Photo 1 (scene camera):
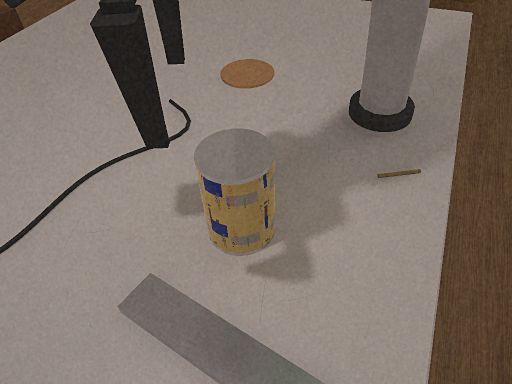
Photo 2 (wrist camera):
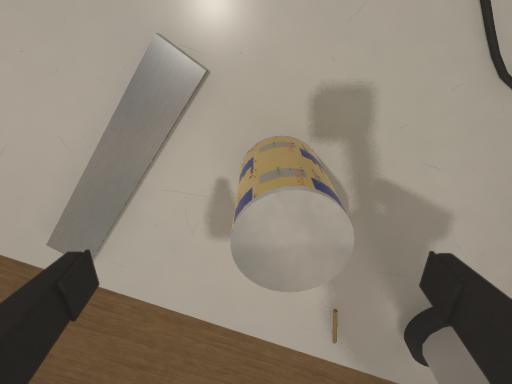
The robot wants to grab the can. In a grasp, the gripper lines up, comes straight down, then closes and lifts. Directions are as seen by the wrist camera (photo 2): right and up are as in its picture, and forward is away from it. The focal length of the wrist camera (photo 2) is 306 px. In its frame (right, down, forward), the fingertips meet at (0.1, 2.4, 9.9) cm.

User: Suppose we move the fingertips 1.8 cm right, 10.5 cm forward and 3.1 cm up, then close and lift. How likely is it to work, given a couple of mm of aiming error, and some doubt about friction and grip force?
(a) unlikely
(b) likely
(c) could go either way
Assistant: c

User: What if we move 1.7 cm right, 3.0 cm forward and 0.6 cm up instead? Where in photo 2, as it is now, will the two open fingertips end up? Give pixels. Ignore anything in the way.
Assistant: (174, 236) and (425, 237)

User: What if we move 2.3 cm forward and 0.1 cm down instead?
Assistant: (125, 254) and (391, 255)

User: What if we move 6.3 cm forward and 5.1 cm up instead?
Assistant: (157, 141) and (358, 142)

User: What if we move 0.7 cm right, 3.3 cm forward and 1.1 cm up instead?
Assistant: (152, 222) and (398, 223)

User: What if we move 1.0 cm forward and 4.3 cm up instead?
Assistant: (110, 140) and (408, 141)

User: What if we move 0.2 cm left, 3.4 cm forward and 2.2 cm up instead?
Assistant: (133, 198) and (376, 199)

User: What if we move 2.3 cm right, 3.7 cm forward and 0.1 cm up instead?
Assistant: (190, 244) and (430, 246)
